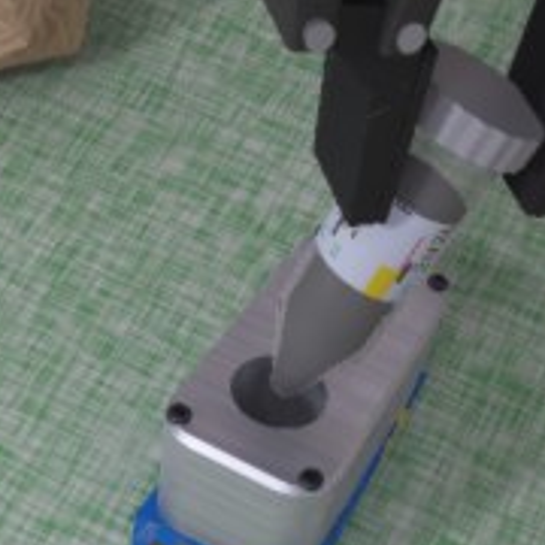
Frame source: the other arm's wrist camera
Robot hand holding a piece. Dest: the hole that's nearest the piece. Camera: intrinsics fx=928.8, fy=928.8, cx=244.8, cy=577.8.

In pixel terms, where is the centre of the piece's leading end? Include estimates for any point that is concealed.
[281, 389]
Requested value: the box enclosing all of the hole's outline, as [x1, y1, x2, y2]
[230, 355, 328, 429]
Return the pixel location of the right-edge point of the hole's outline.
[327, 402]
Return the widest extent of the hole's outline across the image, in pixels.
99 px
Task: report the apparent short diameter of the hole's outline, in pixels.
71 px
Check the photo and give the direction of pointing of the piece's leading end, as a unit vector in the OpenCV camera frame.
[-0.43, 0.55, 0.72]
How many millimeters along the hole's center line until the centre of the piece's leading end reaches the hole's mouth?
2 mm
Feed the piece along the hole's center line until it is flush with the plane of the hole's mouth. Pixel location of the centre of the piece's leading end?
[280, 394]
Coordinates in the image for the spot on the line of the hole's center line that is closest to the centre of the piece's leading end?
[280, 385]
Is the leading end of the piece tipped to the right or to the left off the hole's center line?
left
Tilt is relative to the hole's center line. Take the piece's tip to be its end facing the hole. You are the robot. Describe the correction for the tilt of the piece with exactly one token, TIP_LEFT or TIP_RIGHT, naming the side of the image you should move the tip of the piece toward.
TIP_RIGHT
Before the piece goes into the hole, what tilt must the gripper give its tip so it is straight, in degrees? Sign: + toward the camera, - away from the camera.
-8°
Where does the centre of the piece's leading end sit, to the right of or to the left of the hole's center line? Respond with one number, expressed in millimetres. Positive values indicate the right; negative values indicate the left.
0
